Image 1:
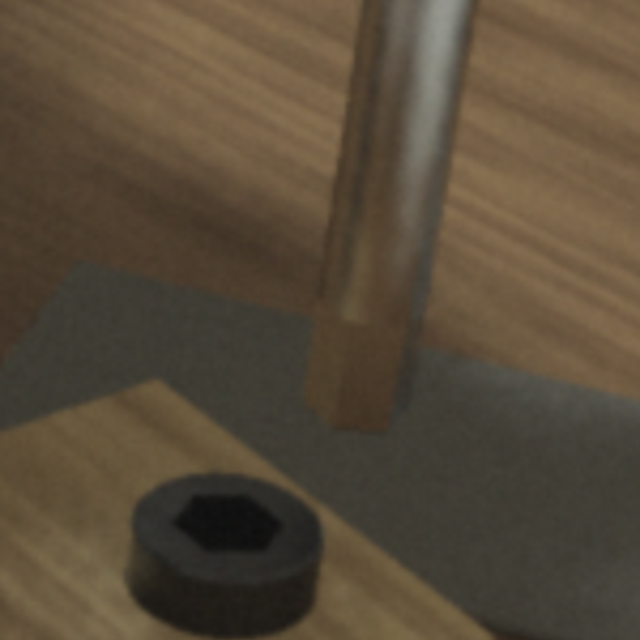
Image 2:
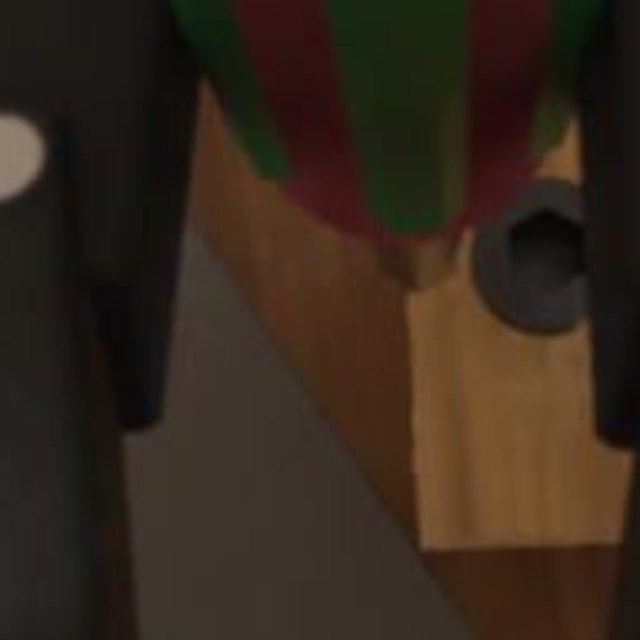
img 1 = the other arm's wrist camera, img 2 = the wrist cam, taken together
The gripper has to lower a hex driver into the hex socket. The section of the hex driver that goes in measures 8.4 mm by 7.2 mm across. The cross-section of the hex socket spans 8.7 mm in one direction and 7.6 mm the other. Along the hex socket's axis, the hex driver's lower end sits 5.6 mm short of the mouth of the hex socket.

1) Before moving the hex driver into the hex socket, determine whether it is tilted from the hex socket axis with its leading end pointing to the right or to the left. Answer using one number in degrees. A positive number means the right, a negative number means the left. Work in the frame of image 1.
-1.0

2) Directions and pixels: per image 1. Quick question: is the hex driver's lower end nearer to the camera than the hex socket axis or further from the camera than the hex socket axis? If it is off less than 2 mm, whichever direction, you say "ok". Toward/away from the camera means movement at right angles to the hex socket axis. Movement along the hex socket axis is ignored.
further

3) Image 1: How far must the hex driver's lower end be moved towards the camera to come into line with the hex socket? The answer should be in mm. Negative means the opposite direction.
+9.4

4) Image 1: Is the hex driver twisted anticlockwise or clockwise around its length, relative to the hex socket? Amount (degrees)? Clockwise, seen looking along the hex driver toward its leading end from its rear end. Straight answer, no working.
clockwise, 4.0°

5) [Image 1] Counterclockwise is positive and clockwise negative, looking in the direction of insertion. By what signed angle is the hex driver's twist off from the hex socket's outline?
-4.0°

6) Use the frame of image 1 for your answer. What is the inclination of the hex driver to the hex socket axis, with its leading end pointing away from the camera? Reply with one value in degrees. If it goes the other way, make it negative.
-1.1
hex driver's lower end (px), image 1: (354, 410)
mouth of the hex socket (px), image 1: (228, 523)
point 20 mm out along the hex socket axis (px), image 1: (255, 297)
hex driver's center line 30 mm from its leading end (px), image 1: (411, 60)
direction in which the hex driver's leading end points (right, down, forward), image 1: [-0.11, 0.81, 0.57]
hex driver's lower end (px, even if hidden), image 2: (419, 252)
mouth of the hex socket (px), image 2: (547, 249)
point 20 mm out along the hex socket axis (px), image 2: (564, 197)
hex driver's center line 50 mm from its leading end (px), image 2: (402, 86)
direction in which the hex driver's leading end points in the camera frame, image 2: [0.05, 0.42, 0.91]
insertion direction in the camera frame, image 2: [0.03, 0.42, 0.91]
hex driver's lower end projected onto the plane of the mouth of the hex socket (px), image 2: (419, 265)
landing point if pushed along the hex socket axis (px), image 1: (346, 470)
